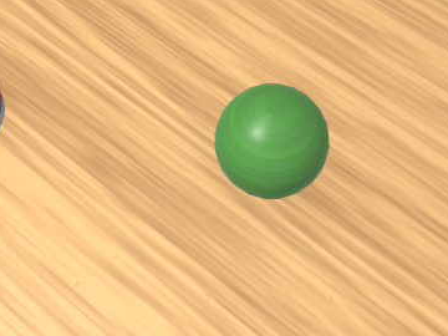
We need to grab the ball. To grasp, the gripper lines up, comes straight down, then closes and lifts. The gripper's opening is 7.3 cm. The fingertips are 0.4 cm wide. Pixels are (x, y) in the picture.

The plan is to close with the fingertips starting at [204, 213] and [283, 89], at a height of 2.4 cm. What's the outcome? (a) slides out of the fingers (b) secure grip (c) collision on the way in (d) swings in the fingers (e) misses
b
